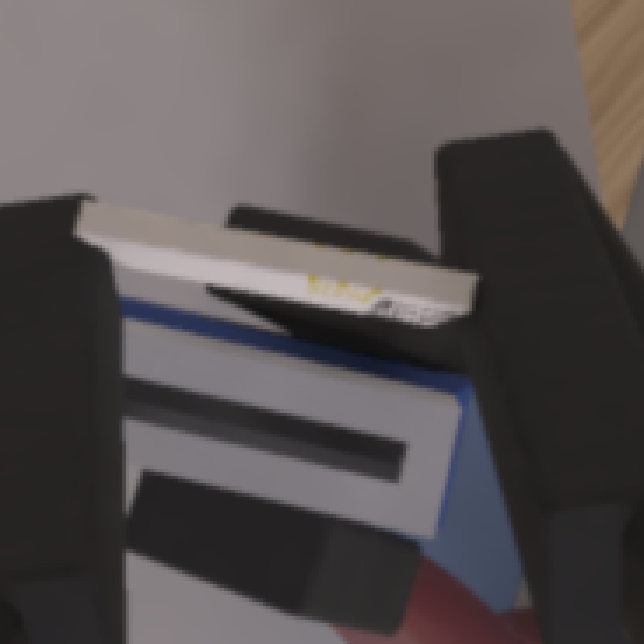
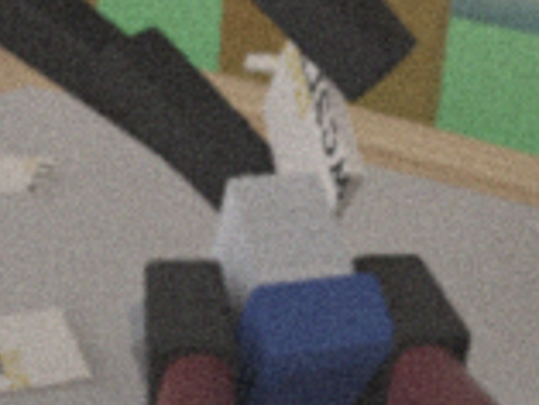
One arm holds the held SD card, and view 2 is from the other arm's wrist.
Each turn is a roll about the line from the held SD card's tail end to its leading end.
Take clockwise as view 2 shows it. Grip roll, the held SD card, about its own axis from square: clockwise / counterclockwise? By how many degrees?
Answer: Counterclockwise, 19 degrees
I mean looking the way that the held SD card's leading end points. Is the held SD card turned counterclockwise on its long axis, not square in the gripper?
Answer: No
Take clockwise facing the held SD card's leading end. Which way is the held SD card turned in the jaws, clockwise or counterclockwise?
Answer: Counterclockwise
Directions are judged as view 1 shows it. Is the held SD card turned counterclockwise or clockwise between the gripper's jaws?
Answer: Clockwise
